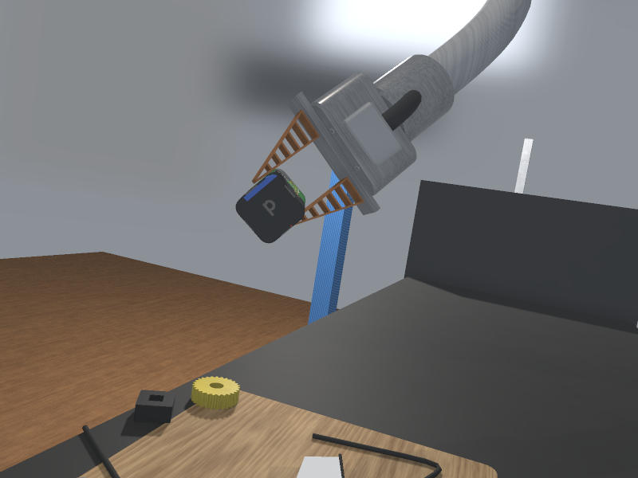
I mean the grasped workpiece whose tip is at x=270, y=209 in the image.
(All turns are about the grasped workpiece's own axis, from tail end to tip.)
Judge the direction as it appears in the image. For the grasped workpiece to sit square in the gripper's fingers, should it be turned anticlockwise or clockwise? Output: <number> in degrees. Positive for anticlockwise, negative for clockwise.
-5
